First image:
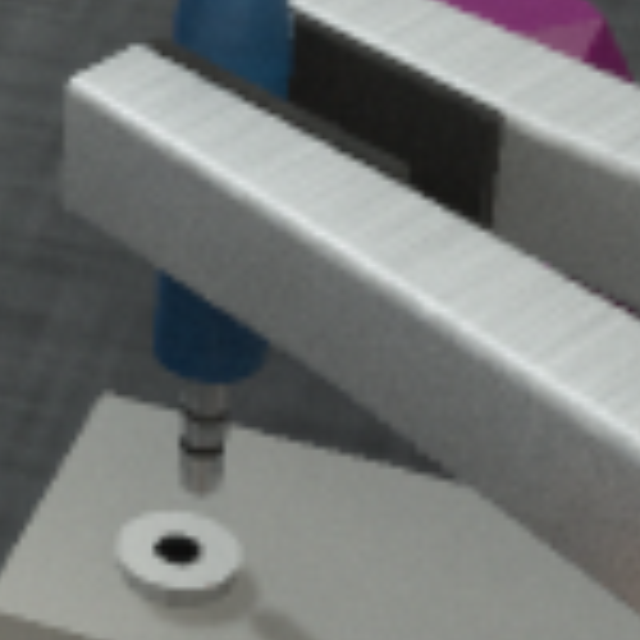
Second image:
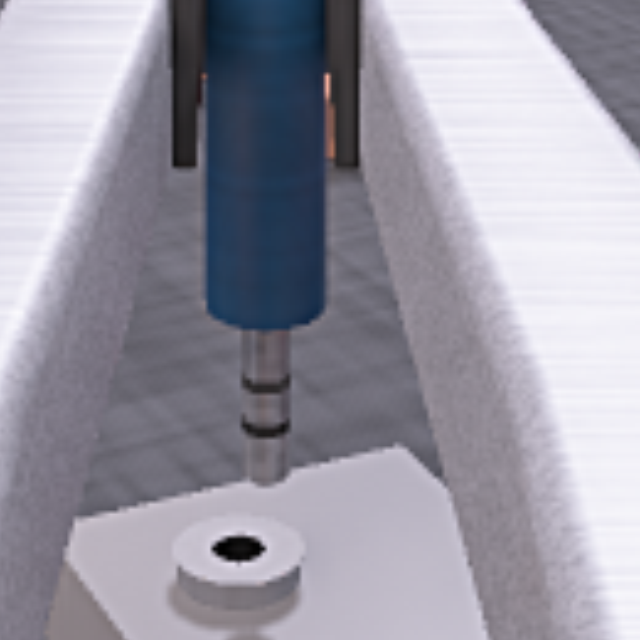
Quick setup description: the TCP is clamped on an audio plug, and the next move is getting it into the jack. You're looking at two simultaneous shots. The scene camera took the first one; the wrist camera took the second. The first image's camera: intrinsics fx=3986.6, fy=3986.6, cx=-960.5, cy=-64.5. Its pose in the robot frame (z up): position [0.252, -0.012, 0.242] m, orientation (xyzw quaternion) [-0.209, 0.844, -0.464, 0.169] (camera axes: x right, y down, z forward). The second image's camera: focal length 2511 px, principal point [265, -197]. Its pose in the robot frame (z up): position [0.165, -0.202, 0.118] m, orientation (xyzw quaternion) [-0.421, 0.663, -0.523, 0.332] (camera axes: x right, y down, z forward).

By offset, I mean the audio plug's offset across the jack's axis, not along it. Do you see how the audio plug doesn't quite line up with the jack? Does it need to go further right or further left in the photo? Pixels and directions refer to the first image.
It needs to go further left.
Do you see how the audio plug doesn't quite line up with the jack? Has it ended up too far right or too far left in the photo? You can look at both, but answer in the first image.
It's ended up too far right.
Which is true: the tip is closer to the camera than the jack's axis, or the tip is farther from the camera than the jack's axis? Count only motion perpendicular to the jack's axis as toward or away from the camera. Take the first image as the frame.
farther
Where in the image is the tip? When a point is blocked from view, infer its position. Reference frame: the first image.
[199, 485]
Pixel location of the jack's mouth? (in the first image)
[178, 550]
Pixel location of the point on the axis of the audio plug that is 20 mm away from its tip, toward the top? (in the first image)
[213, 290]
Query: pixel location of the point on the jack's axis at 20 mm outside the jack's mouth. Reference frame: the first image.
[192, 358]
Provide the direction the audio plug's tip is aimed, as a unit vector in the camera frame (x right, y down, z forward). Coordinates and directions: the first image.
[0.09, 0.85, 0.51]
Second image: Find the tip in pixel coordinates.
[266, 479]
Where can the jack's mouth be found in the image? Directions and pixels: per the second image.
[238, 549]
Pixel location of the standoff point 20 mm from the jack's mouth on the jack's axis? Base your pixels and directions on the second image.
[238, 302]
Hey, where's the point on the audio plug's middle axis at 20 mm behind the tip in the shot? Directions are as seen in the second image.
[265, 228]
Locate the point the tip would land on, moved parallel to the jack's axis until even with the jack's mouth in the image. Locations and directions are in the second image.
[266, 549]
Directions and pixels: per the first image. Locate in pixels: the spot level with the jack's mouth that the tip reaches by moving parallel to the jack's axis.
[195, 539]
